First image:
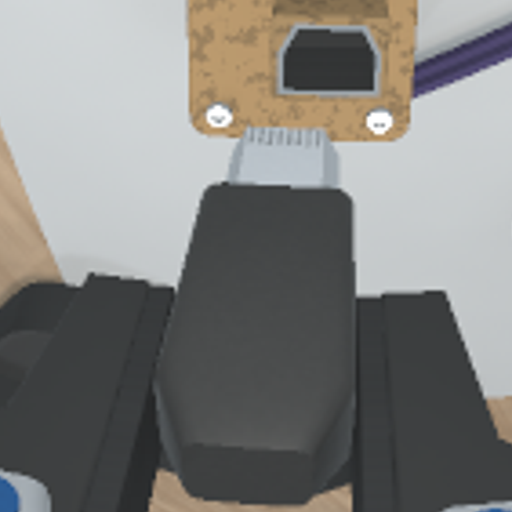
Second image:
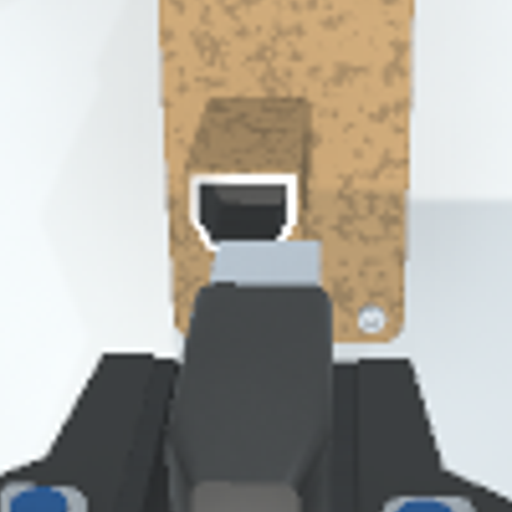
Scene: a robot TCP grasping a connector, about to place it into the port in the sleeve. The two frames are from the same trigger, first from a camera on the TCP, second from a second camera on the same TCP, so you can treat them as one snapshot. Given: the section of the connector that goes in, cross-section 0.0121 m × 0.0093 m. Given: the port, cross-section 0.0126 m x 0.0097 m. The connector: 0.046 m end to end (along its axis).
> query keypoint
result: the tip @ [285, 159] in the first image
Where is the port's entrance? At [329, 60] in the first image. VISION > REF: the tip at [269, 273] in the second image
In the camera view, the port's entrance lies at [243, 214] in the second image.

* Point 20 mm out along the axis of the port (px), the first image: [329, 136]
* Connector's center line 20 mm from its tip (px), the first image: [273, 268]
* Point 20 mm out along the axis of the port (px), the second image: [230, 283]
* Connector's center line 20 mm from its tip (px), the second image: [260, 362]
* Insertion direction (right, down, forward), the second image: [0.03, -0.34, 0.94]
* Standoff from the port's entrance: 21.6 mm
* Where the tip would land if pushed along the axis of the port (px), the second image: [279, 199]
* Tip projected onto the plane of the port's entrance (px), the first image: [293, 74]

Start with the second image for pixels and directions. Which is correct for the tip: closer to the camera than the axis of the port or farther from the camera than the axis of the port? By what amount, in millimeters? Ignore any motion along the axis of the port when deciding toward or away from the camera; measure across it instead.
3.1 mm closer

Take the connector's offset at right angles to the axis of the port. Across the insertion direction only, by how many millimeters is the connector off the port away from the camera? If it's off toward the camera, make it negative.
-3.1 mm

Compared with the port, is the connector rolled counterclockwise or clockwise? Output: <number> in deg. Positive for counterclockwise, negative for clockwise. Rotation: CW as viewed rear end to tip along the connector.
0

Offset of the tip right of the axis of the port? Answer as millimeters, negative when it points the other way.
4.5

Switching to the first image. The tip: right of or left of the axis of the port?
Left
